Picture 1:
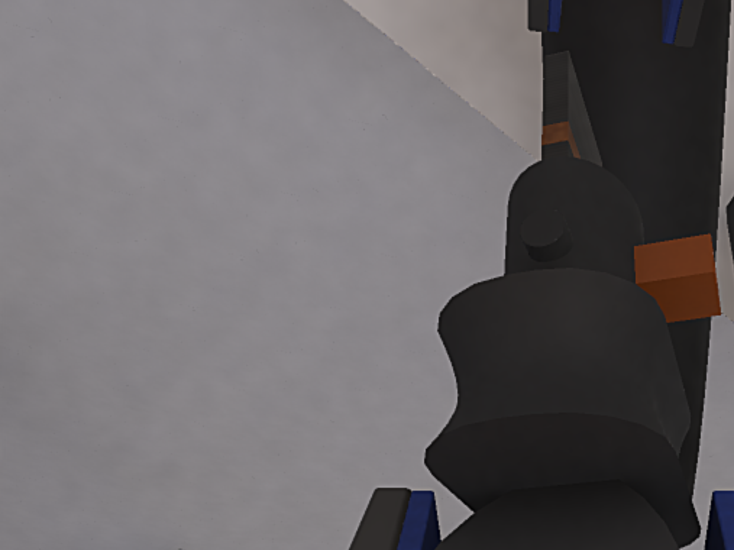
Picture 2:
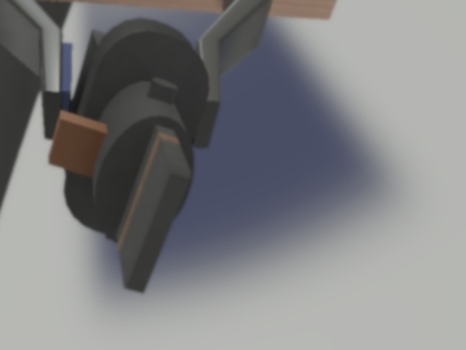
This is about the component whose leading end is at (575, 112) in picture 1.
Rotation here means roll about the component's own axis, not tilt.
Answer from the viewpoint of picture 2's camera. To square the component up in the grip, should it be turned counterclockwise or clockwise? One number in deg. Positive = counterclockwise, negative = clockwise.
14

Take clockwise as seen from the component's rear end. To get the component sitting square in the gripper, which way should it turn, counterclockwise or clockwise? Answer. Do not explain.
Clockwise

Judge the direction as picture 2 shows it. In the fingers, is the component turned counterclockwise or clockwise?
Clockwise
